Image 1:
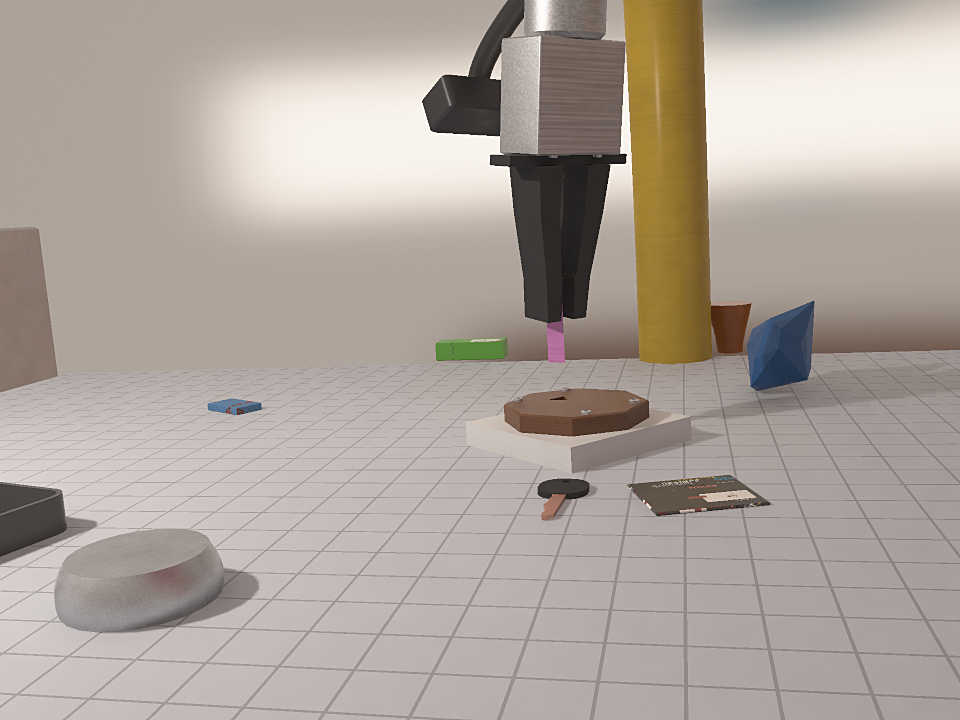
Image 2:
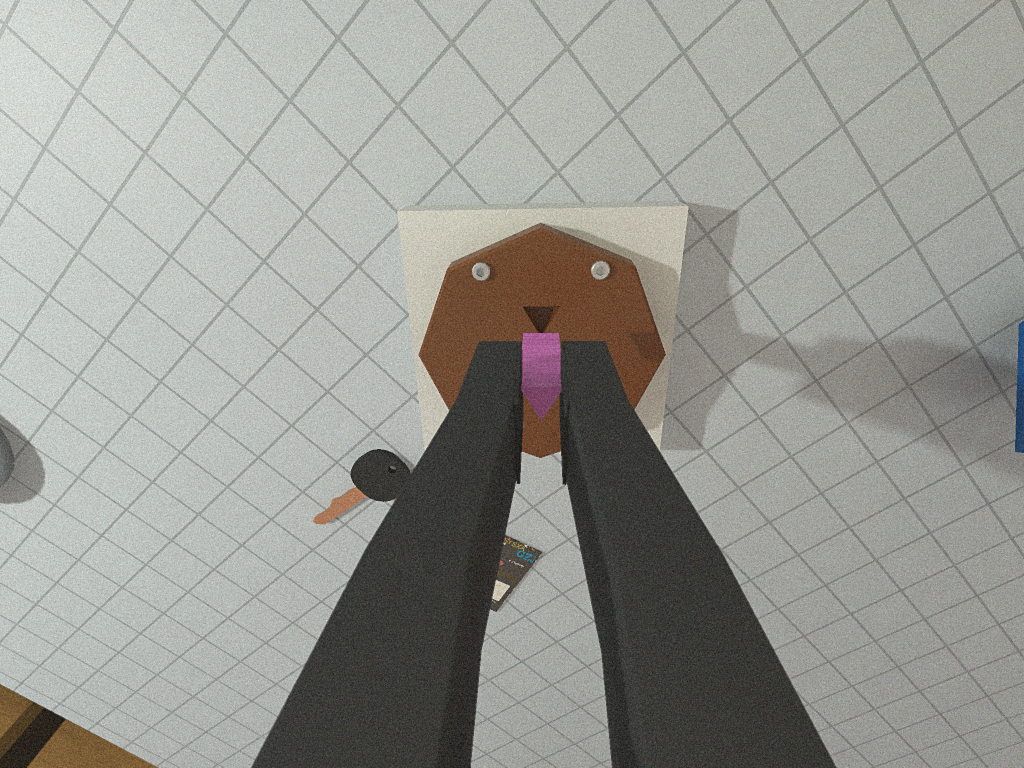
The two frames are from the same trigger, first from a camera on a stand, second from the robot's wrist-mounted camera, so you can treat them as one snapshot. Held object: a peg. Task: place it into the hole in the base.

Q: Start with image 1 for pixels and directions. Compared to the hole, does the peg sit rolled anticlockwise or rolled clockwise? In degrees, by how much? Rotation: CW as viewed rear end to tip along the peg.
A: 0 deg
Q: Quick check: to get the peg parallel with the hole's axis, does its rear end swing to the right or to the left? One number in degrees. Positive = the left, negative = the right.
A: 0
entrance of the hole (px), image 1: [559, 398]
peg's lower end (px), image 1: [558, 361]
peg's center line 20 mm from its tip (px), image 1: [556, 328]
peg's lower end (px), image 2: [540, 342]
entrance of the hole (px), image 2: [541, 316]
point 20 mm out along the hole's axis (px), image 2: [541, 338]
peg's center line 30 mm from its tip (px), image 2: [541, 387]
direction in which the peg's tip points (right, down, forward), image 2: [0.05, -0.44, 0.90]
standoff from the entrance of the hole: 0.0229 m
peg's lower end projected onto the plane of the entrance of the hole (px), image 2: [541, 317]
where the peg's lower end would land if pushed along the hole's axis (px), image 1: [560, 398]
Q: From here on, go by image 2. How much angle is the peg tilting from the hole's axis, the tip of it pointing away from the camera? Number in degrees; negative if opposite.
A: 0
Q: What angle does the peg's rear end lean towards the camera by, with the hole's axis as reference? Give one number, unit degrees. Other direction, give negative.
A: 0
